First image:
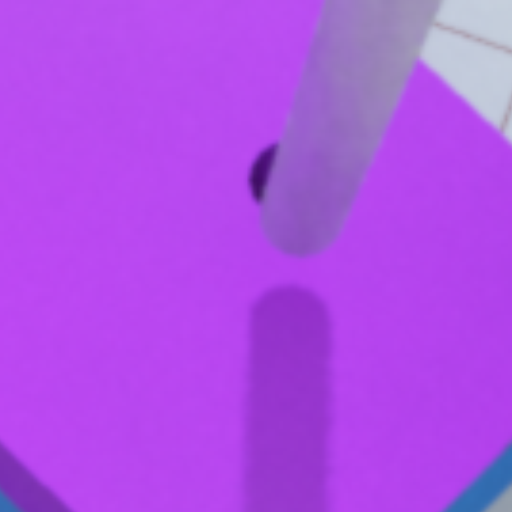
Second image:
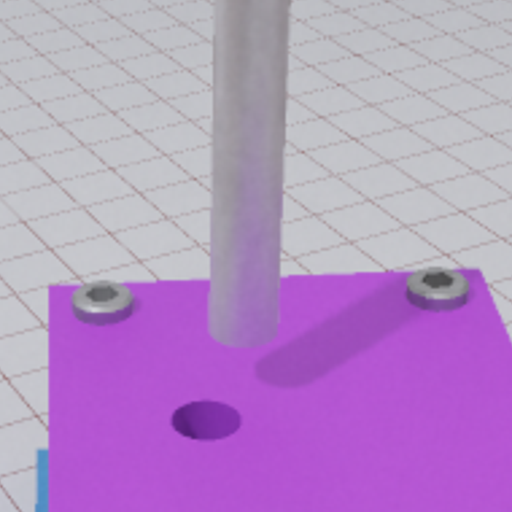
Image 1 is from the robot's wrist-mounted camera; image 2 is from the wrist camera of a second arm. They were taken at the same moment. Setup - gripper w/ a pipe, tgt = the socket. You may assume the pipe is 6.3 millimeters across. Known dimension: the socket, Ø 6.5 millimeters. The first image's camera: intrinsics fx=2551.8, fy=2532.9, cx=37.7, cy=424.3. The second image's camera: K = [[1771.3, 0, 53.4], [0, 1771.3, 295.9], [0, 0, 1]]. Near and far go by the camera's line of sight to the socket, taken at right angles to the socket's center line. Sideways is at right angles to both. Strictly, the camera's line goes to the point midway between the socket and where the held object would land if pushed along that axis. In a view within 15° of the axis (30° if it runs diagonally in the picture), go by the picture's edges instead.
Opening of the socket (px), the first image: (291,180)
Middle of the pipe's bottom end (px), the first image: (301,216)
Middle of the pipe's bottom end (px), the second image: (243,329)
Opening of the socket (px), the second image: (206,420)
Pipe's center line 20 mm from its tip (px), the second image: (248,129)
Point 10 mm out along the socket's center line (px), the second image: (206,326)
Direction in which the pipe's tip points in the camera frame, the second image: [0.03, 0.87, 0.50]
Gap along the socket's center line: 7.4 mm
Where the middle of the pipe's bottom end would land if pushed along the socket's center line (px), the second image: (242,397)
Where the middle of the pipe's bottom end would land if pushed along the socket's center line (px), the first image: (290,243)

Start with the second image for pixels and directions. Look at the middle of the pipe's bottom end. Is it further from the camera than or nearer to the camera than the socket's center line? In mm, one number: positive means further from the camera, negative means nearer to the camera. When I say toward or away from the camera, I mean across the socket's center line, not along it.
3.9

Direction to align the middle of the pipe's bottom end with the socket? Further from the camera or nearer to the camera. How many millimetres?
3.9 mm nearer

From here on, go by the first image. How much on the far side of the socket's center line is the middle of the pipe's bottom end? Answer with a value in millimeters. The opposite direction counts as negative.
-4.8

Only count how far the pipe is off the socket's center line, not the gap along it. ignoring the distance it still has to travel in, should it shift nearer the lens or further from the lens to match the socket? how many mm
further from the lens, 4.8 mm
